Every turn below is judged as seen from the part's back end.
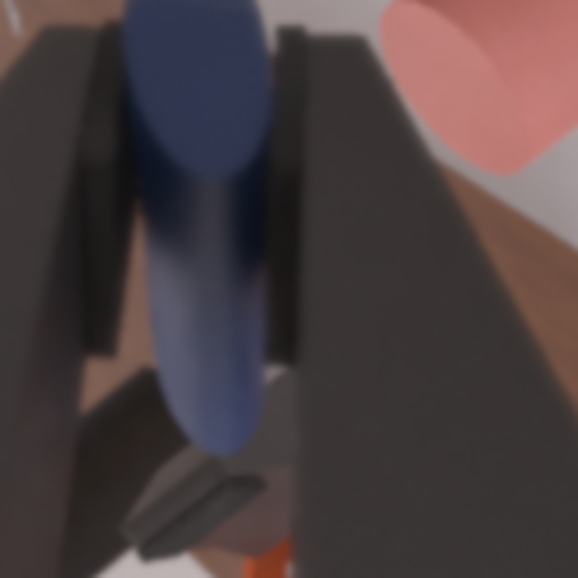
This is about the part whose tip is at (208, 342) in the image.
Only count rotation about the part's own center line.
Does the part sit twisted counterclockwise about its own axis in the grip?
yes
